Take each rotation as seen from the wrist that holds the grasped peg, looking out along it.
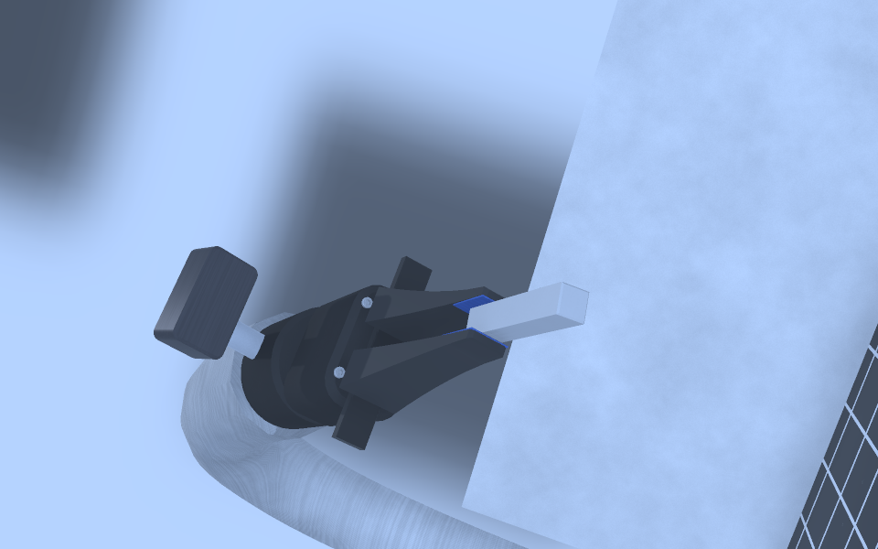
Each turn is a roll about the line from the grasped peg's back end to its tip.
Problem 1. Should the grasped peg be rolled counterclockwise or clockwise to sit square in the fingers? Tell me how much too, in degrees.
Counterclockwise, 9°
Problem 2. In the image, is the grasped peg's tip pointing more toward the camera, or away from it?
Toward
